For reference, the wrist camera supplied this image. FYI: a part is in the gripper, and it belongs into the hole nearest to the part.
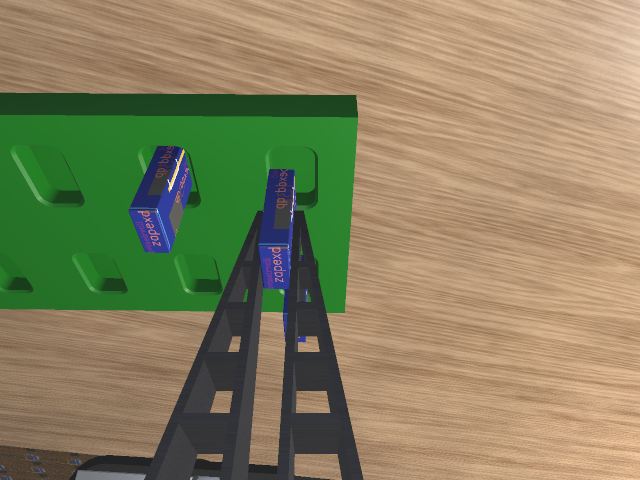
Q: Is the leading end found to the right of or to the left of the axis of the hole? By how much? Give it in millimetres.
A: 3 mm left
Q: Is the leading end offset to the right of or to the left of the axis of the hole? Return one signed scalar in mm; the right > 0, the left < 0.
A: -3
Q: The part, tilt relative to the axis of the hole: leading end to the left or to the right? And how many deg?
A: 0°
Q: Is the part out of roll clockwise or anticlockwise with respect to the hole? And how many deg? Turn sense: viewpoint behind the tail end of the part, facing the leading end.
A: 0°
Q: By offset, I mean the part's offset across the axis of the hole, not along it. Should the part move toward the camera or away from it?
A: toward
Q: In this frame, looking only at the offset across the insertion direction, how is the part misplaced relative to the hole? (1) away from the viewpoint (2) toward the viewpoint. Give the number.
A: 1
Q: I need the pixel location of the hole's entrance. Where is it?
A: x=292, y=179
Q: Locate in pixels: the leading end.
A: x=283, y=190
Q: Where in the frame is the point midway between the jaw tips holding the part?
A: x=281, y=216
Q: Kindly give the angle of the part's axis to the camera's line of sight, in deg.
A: 40
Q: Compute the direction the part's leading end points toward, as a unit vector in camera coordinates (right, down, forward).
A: [0.01, -0.71, 0.70]
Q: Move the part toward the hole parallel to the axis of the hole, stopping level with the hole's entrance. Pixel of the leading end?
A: x=284, y=180
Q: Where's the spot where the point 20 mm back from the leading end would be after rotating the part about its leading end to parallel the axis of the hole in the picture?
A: x=278, y=234
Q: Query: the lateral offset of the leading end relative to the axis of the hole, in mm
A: 3
